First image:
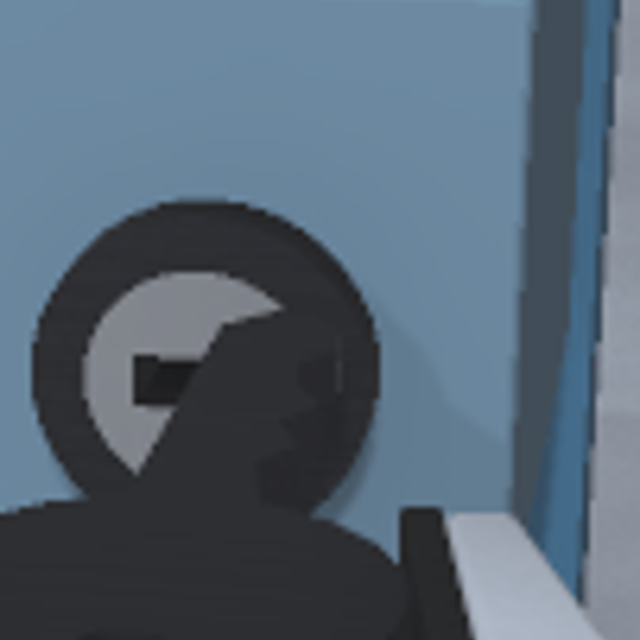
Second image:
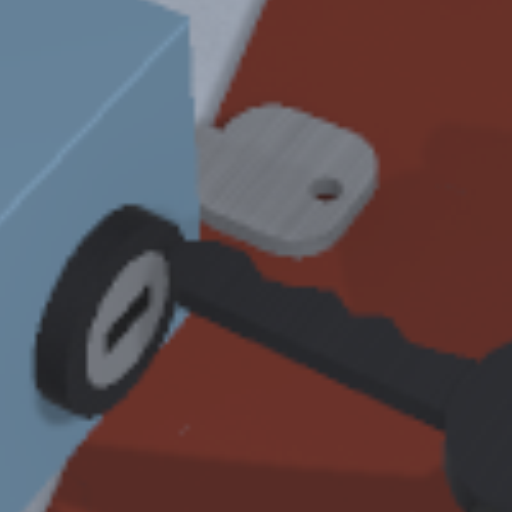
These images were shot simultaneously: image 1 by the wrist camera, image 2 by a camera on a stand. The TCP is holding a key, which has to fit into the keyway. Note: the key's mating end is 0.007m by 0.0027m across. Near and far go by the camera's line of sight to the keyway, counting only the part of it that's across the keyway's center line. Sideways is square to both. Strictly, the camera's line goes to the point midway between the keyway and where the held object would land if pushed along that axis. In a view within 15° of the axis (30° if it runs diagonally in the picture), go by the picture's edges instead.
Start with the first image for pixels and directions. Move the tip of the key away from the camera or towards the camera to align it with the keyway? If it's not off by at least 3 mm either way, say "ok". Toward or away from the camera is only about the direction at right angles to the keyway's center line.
Away

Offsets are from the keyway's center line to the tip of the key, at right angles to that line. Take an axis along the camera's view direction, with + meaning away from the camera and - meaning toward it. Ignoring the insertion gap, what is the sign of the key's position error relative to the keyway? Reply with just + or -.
-

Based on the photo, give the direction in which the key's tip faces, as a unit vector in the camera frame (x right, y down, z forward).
[0.19, -0.37, 0.91]

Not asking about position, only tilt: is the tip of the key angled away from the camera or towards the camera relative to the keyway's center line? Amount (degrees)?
0 degrees

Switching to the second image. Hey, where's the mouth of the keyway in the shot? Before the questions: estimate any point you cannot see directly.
x=127, y=319

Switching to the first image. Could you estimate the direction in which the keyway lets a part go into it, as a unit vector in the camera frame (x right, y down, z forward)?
[0.19, -0.37, 0.91]

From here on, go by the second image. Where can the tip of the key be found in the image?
x=172, y=258

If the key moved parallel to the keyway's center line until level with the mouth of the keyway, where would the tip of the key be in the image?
x=159, y=252

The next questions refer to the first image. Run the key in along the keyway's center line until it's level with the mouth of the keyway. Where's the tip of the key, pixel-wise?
x=298, y=326

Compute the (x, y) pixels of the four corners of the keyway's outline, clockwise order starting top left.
x=134, y=354, x=265, y=362, x=265, y=414, x=134, y=406

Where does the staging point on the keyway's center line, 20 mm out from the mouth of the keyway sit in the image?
x=127, y=515

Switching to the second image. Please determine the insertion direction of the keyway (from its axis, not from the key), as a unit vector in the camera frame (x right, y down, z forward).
[-0.83, -0.33, 0.45]

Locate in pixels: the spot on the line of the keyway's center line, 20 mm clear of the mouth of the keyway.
x=319, y=411

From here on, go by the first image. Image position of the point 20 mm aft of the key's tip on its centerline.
x=232, y=462

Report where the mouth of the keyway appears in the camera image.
x=199, y=384

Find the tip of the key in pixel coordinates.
x=294, y=334

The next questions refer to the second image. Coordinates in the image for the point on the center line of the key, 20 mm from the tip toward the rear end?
x=365, y=349
